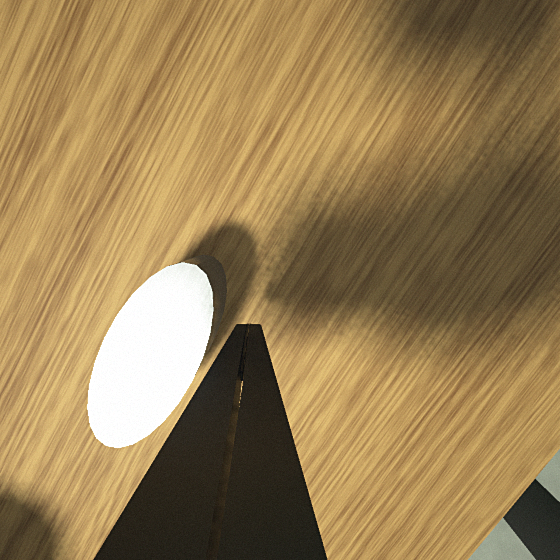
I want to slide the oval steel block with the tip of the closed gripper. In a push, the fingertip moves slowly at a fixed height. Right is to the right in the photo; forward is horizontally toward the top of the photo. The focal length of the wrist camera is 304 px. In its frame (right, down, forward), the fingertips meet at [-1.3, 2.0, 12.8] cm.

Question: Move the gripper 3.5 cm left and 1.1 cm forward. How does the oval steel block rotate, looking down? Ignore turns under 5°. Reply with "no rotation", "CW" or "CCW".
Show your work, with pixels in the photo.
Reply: The push goes from [249, 327] to [162, 303].
In the photo, it goes mostly left.
The center of mass is at [164, 343]. Projected to the push's height, it's at [159, 348].
The push's line passes above the center of mass.
Pushing left, above the center of mass, turns it counterclockwise.
Answer: CCW
